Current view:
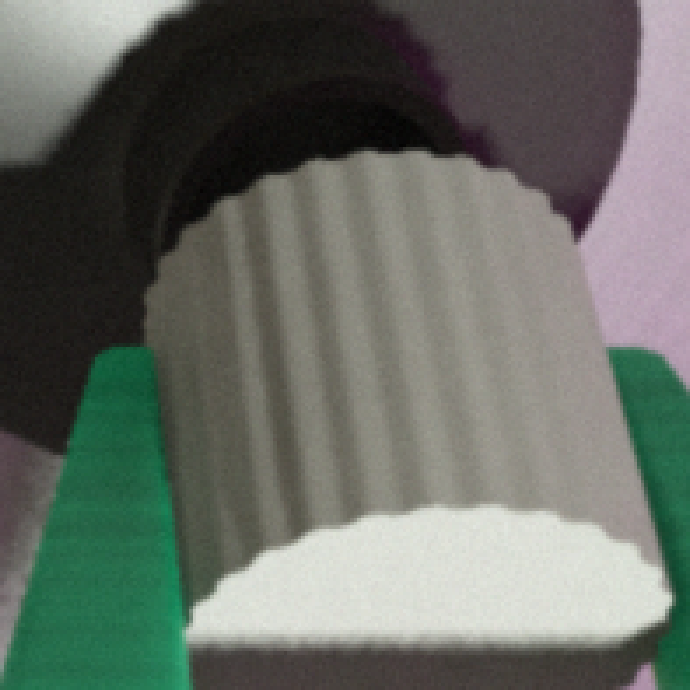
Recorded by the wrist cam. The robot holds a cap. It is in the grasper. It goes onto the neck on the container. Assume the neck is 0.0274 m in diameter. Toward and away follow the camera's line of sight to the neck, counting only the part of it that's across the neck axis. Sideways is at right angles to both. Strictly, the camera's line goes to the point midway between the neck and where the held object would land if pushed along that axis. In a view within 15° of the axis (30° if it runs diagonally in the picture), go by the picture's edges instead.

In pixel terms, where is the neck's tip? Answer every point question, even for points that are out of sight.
[319, 227]
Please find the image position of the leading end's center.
[359, 304]
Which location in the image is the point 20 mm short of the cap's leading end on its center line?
[396, 517]
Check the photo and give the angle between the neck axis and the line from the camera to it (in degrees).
34.7
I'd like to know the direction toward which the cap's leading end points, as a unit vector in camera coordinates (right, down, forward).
[0.00, -0.79, 0.61]
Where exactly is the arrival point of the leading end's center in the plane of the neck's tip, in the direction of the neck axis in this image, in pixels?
[312, 237]
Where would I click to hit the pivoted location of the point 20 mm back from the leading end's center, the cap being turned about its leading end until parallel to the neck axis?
[462, 447]
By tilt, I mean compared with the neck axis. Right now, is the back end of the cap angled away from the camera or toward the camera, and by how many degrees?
Away from the camera, 10.0 degrees
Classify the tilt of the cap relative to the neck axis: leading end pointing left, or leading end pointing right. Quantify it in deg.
19.0° right
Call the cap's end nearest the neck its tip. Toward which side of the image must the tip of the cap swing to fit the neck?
Left
